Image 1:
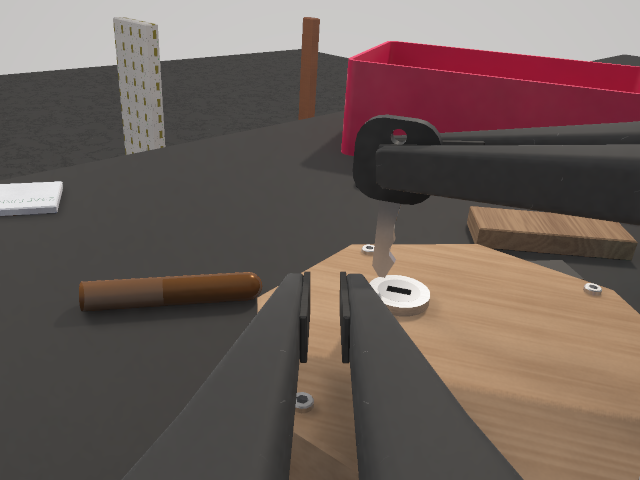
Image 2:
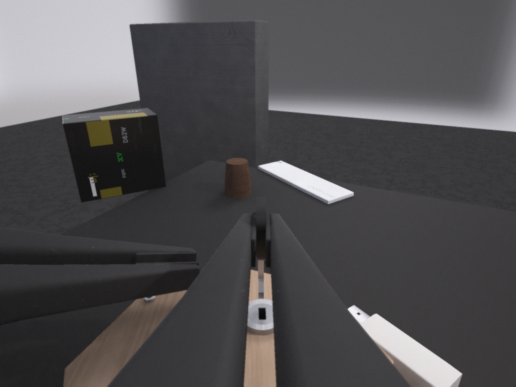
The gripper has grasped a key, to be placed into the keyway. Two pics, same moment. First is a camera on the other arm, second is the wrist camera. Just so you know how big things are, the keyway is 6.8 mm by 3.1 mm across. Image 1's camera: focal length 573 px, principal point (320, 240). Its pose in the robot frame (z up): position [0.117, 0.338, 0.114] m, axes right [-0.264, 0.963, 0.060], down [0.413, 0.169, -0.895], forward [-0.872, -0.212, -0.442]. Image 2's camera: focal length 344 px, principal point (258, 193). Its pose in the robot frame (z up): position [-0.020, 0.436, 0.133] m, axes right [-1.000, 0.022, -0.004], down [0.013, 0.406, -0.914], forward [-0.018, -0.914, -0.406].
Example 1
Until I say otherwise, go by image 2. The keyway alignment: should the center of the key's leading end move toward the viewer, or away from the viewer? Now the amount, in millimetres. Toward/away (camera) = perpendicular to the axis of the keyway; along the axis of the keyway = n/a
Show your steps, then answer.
Image 2: tip at (261, 297), keyway at (262, 313)
Image 1: tip at (382, 275), keyway at (399, 290)
Let g be the gap along the axis, d the offset away from image 2's camera, and s the offset to the right in image 2
s ≈ -0.5 mm
In image 2 it looks 6.4 mm out along the axis: 0.73 g + 0.68 d = 6.4
In image 1 it looks -5.1 mm across the axis (right is positive): -0.99 d + 0.1 s = -5.1
Solving: g = 4.0 mm, d = 5.1 mm
Final answer: Toward, 5.1 mm
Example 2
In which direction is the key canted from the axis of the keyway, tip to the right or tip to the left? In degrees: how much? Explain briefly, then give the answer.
Tip at (261, 297)
30 mm back along its center line: (261, 235)
If it were straight, that would be at (261, 235)
The difference has a component of 0.0 px to the left
At about 2.62 px/mm, that's 0.0 / 2.62 = 0.0 mm
Its back end leans asin(0.0 / 30) = 0° that way
Final answer: 0°
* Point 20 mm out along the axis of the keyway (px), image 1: (408, 225)
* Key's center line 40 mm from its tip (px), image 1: (399, 135)
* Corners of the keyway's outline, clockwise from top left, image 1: (387, 285), (411, 290), (410, 295), (386, 290)
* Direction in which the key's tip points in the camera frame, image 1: [-0.06, 0.90, 0.44]
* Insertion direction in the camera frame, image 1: [-0.06, 0.90, 0.44]
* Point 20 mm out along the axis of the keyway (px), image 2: (262, 273)
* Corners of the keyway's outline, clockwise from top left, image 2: (258, 307), (265, 307), (266, 319), (258, 319)
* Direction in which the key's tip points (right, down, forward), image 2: [0.00, 0.91, 0.41]
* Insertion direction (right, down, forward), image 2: [0.00, 0.91, 0.41]
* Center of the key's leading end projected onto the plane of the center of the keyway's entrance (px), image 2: (261, 304)
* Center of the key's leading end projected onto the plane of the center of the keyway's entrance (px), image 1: (380, 287)
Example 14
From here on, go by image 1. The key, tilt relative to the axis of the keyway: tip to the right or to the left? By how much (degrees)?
0°
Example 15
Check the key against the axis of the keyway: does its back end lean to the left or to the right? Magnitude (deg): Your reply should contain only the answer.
0°
